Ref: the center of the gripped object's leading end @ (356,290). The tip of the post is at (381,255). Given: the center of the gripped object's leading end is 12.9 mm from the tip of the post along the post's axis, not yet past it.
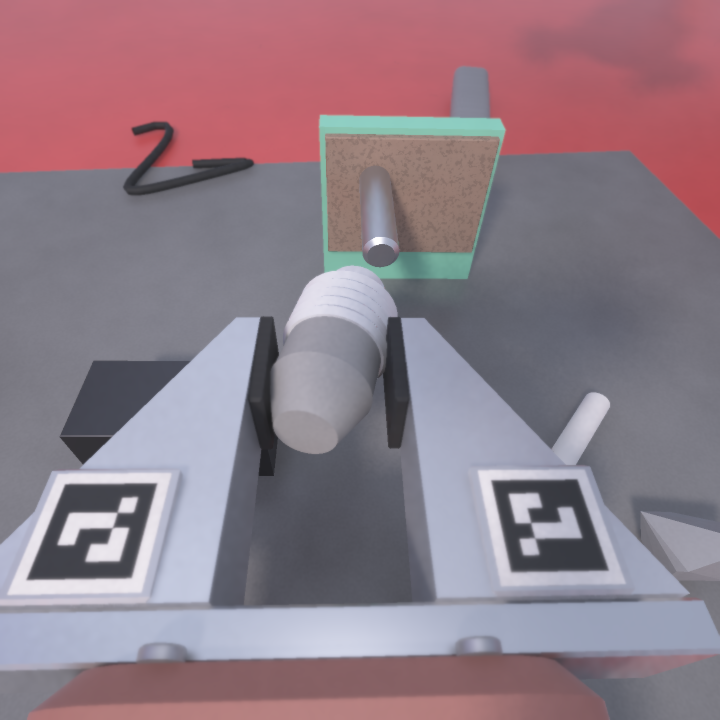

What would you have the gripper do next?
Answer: Tilt the gripped object's rear end 12° right and 8° farther from the camera, pivoting on its leading end. Move the gripped object 6.4 mm right. Then slide it straight on.
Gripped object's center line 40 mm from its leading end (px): (309,420)
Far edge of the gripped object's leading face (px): (357,314)
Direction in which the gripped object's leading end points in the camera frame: [0.20, -0.66, 0.72]
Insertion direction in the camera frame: [-0.02, -0.76, 0.65]
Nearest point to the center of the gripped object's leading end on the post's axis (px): (384,289)
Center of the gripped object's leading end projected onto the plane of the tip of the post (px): (355,256)
